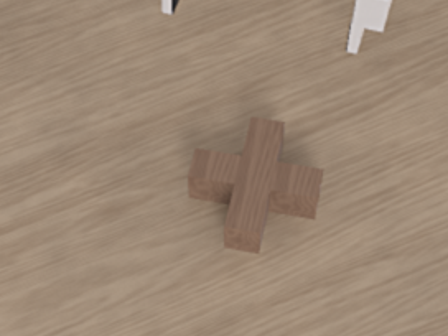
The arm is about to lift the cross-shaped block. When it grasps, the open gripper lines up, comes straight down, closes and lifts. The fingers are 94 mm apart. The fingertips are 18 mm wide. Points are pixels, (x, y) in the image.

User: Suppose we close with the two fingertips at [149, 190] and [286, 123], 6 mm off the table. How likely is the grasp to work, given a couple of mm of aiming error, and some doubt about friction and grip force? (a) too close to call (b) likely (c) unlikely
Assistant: a
